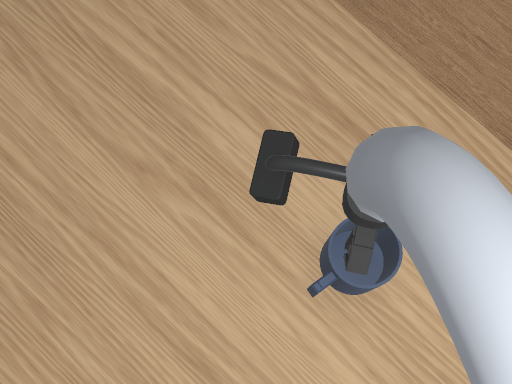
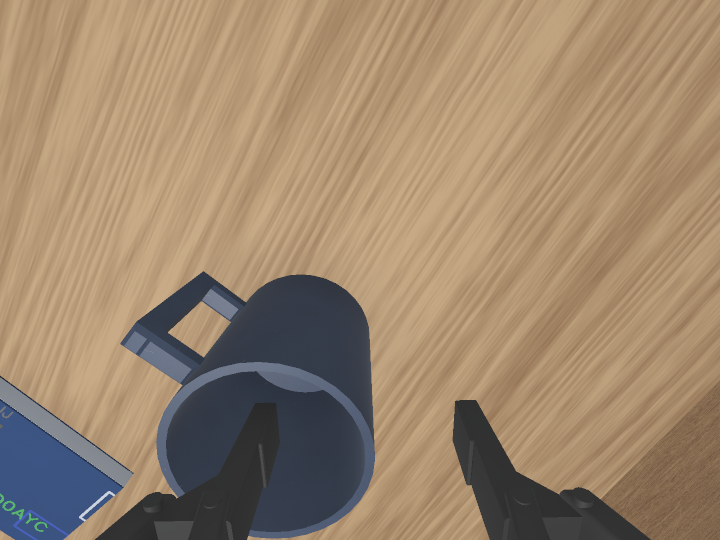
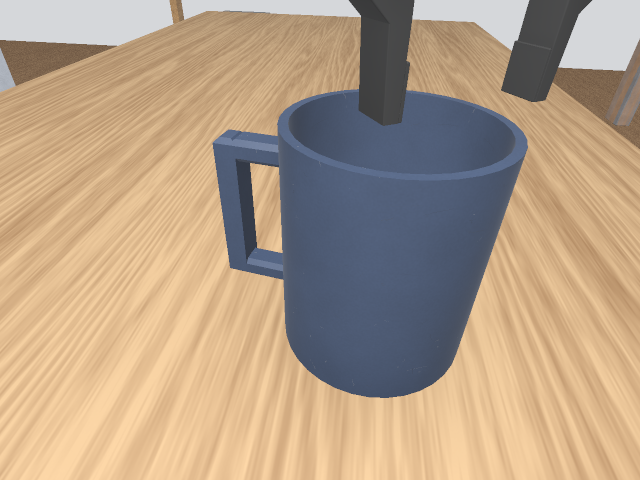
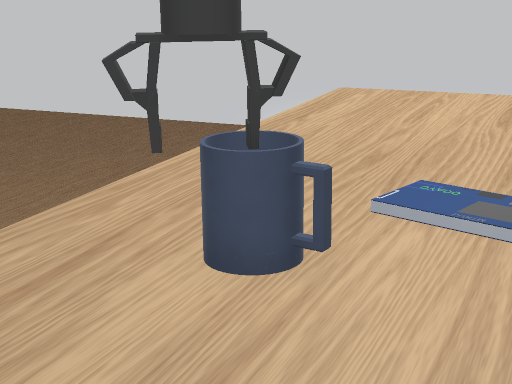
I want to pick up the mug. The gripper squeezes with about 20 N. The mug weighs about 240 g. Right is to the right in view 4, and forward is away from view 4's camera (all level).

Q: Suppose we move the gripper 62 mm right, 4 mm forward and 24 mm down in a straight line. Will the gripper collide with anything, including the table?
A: Yes.
